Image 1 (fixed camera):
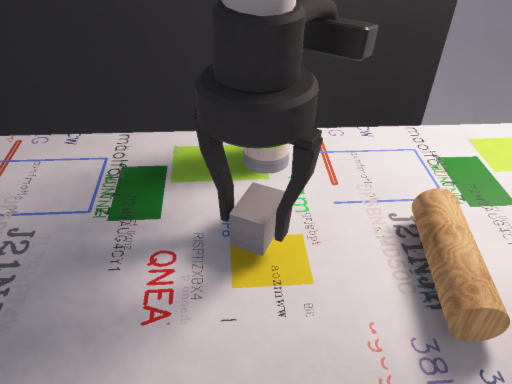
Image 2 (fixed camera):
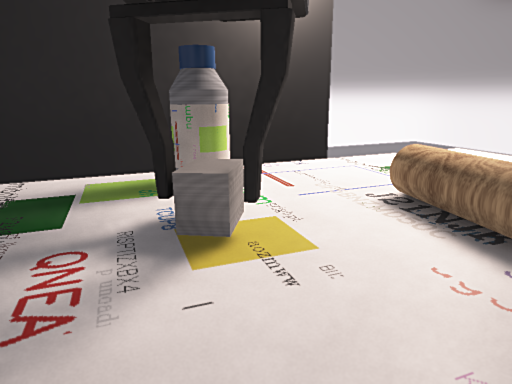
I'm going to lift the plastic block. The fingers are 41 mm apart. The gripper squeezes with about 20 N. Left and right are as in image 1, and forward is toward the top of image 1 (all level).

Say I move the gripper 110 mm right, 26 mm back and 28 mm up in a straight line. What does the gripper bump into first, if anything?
The plastic block
